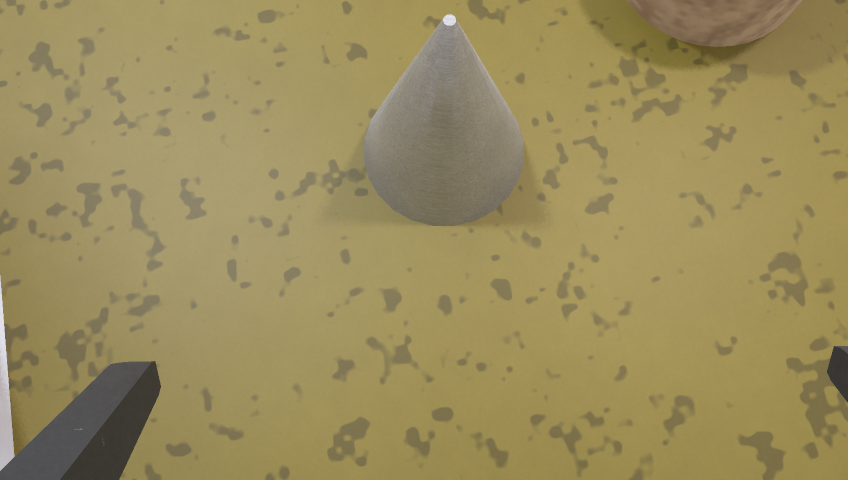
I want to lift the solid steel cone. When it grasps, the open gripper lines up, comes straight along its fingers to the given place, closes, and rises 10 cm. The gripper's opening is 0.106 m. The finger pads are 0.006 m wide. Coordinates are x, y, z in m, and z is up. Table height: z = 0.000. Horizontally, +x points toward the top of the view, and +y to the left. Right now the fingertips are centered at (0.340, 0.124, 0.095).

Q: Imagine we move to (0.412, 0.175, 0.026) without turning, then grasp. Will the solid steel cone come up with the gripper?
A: No

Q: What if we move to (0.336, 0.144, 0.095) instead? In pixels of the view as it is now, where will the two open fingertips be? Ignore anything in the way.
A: (27, 400) and (703, 385)

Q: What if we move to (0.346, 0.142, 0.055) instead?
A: (146, 363) and (633, 352)

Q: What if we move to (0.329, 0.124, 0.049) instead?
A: (235, 442) and (718, 431)

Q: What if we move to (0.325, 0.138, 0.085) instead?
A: (84, 474) and (722, 460)

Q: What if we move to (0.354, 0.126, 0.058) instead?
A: (217, 323) and (709, 312)
